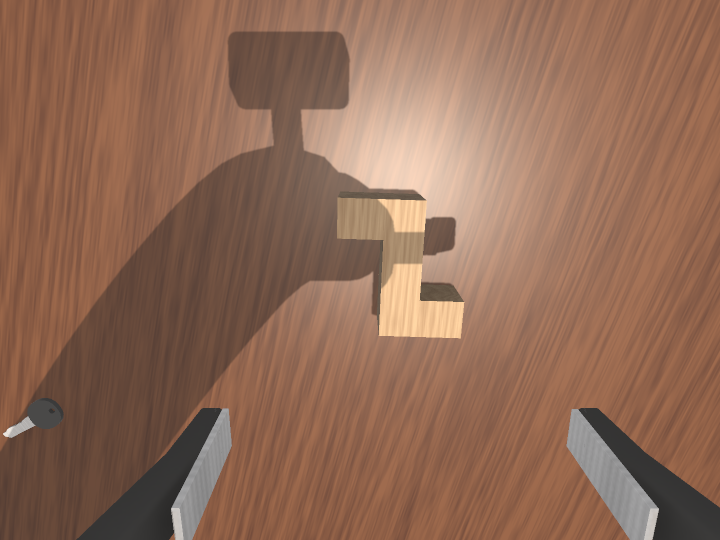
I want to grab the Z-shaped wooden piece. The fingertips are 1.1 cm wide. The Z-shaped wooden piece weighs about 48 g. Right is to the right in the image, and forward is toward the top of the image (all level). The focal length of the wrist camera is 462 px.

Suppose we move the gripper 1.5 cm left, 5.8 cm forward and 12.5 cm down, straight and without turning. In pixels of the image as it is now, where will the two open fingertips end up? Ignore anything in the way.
(259, 167) and (438, 167)

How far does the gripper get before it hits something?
All the way

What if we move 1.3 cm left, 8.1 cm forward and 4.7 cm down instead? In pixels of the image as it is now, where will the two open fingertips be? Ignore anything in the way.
(211, 105) and (491, 105)

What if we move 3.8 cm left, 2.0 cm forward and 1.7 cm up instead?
(15, 393) and (430, 394)
